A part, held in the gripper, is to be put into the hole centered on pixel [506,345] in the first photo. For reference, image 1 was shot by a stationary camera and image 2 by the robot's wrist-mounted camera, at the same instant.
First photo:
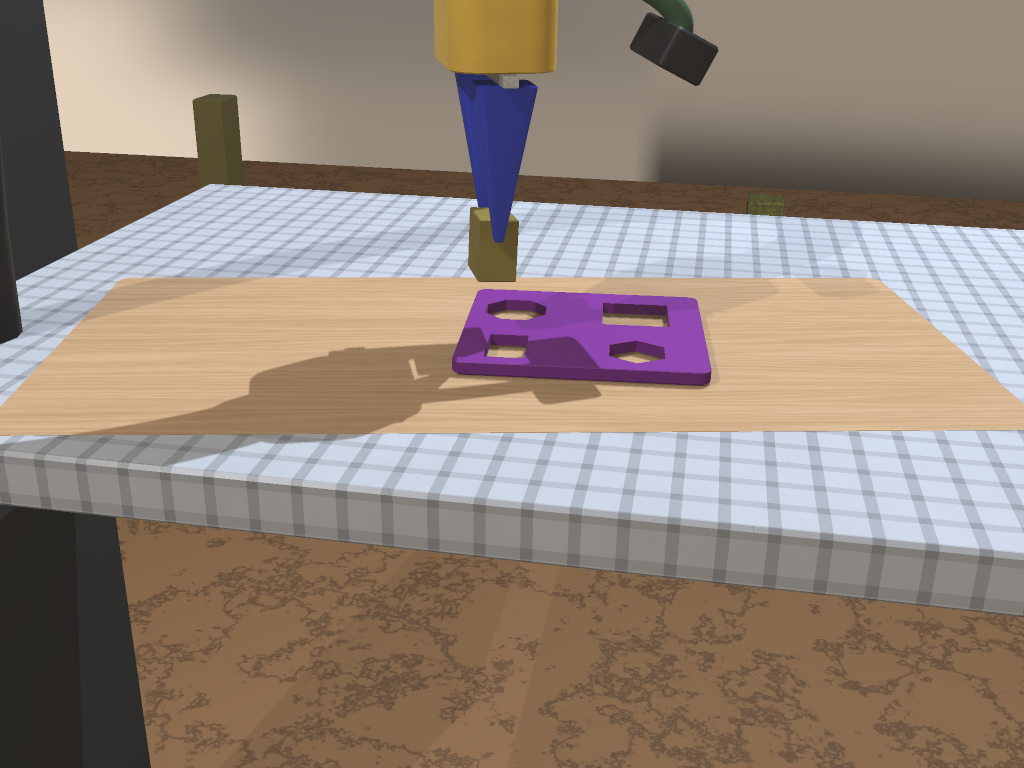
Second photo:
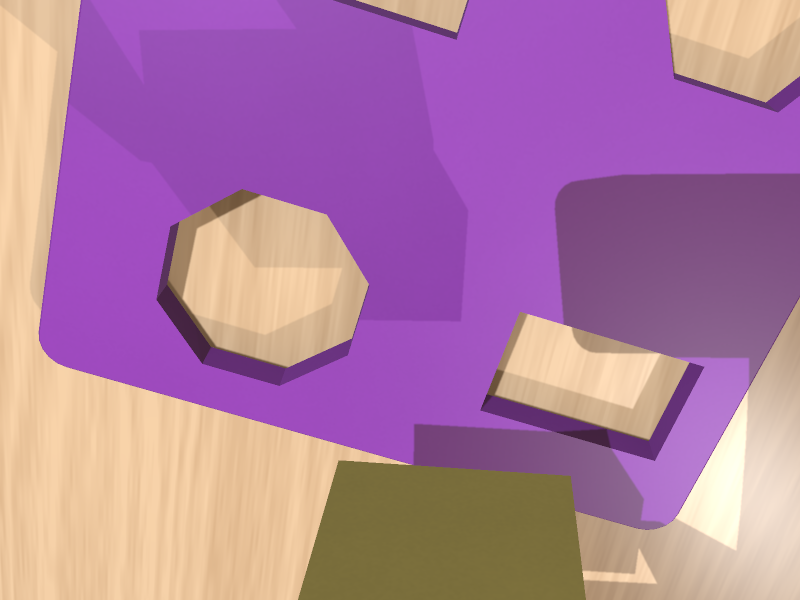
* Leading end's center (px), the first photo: (491, 274)
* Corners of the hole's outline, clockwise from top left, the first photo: (490, 334), (528, 335), (523, 358), (483, 356)
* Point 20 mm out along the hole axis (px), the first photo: (507, 312)
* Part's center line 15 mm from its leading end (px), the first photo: (492, 248)
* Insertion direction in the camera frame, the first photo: [-0.01, 0.92, 0.39]
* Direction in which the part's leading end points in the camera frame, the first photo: [-0.05, 0.94, 0.35]
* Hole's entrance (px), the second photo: (589, 389)
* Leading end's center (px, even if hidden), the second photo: (451, 523)
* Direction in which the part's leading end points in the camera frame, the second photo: [0.10, -0.40, 0.91]
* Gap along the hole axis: 35.1 mm
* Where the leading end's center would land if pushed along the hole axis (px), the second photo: (454, 403)
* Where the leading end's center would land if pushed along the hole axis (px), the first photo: (490, 331)
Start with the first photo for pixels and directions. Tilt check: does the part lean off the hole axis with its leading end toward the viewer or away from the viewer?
Toward
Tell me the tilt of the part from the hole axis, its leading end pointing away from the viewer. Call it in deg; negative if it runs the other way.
-2
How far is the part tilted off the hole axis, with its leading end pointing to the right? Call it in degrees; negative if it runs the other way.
-2
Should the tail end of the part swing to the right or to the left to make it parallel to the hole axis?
Left
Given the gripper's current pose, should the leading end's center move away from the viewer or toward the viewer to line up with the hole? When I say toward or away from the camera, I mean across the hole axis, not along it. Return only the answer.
Toward
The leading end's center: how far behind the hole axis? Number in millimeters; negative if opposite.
24.4
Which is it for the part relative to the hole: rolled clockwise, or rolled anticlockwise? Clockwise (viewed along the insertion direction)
Anticlockwise
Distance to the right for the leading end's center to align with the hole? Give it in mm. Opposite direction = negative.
9.2
